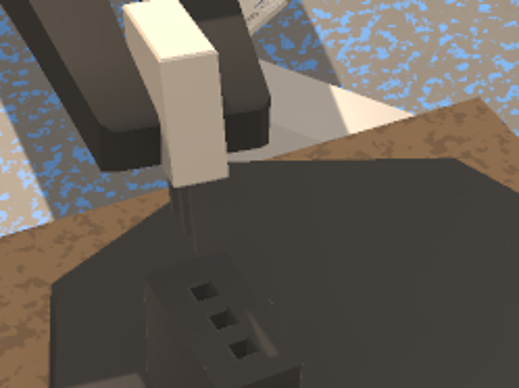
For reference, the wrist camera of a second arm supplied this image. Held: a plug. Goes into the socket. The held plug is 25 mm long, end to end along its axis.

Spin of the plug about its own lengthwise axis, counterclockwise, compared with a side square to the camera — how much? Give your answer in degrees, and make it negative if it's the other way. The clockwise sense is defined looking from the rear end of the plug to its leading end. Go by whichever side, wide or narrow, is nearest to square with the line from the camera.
12

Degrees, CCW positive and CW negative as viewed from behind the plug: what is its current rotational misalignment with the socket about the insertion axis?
-9°

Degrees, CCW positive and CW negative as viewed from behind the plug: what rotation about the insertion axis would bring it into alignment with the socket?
9°

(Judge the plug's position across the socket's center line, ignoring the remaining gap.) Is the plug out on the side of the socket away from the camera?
Yes

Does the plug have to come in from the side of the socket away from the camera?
Yes

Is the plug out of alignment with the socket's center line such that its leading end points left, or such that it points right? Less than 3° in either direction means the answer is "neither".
right

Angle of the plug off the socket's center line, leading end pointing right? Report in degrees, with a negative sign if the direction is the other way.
6

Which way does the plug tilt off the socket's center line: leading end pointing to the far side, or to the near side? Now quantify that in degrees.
12° to the near side

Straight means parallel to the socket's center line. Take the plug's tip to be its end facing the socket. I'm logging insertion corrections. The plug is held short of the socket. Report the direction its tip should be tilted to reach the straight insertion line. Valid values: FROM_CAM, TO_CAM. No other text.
FROM_CAM
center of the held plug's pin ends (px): [190, 231]
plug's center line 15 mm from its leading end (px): [177, 113]
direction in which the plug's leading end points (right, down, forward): [0.01, 0.84, 0.55]
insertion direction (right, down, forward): [-0.11, 0.71, 0.70]
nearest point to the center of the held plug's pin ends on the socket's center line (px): [223, 272]
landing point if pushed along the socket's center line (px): [190, 277]
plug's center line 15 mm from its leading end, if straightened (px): [190, 128]
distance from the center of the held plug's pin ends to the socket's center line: 0.008 m
